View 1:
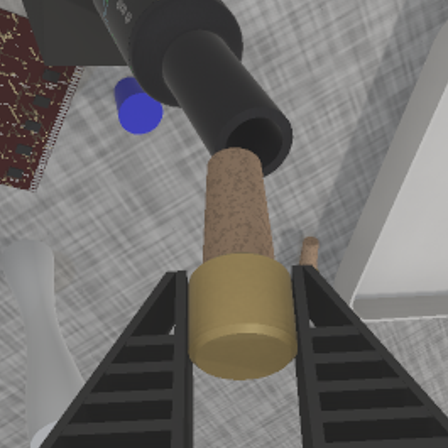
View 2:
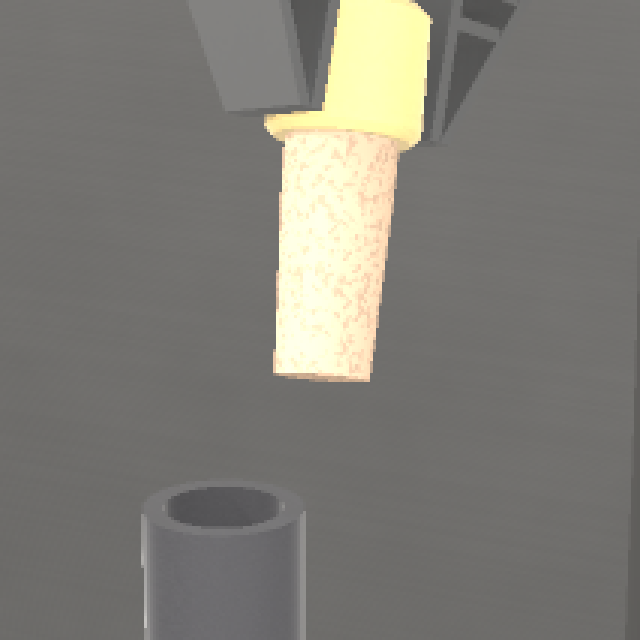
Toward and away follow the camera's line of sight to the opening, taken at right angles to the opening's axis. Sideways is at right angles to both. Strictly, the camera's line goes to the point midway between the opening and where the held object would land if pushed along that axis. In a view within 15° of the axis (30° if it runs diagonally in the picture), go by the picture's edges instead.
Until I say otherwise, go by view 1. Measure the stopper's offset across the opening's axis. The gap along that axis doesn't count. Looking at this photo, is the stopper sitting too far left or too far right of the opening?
It's sitting too far left.
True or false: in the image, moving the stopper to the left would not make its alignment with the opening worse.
False
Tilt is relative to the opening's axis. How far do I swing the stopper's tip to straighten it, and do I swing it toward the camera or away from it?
3°, away from the camera
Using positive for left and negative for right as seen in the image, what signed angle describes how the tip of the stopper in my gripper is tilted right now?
-21°
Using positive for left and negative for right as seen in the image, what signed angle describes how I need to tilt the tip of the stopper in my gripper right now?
21°
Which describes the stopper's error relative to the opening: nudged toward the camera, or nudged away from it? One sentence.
It's nudged toward the camera.
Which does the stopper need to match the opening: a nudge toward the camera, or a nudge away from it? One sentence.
It needs a nudge away from the camera.
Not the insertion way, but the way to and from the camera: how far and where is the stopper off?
9 mm too close to the camera
